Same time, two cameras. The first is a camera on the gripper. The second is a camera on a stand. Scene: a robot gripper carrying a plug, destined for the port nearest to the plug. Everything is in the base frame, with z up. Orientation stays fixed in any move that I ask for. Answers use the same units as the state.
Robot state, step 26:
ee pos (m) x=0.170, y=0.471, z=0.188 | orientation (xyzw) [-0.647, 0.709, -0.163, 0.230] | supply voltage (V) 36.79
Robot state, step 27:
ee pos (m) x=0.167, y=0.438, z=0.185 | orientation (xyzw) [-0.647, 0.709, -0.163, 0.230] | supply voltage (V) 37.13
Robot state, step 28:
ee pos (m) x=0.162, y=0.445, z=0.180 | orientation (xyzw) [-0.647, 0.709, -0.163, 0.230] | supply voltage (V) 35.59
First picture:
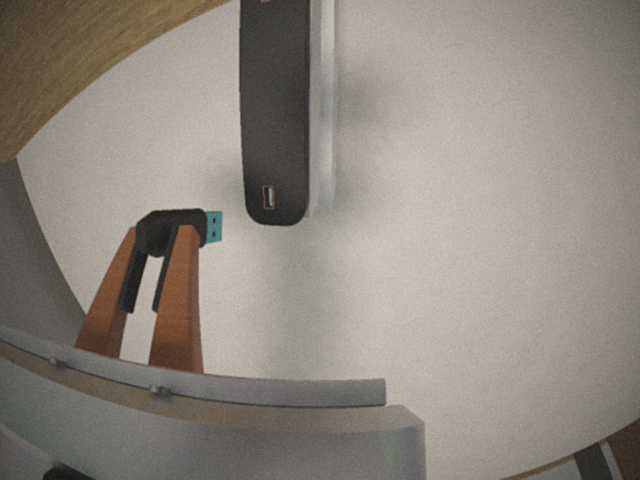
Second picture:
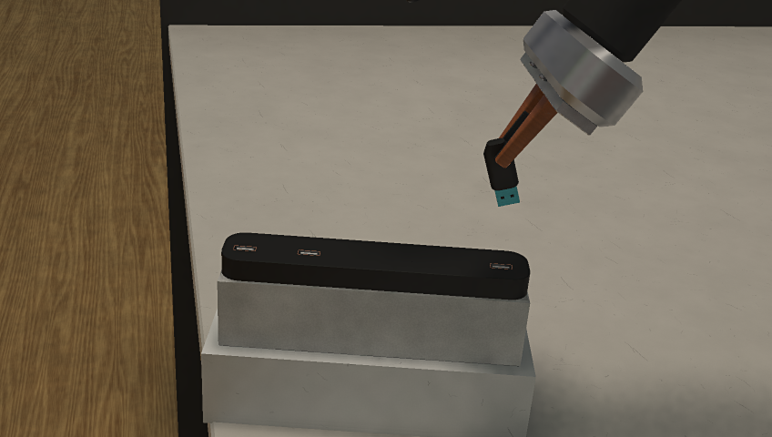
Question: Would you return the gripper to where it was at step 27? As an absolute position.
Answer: x=0.167, y=0.438, z=0.185

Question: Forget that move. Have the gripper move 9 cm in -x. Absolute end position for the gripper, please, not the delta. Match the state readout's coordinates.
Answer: x=0.072, y=0.445, z=0.180
